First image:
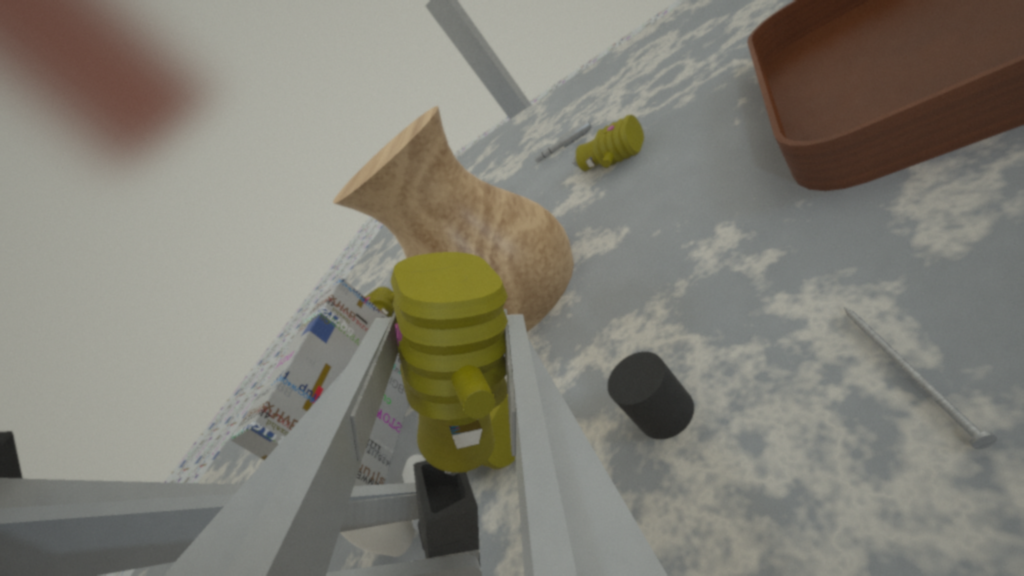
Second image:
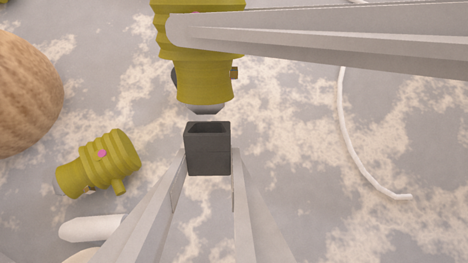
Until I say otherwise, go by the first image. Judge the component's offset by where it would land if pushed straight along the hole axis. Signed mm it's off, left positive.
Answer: -3.8 mm
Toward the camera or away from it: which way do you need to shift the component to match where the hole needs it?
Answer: Toward
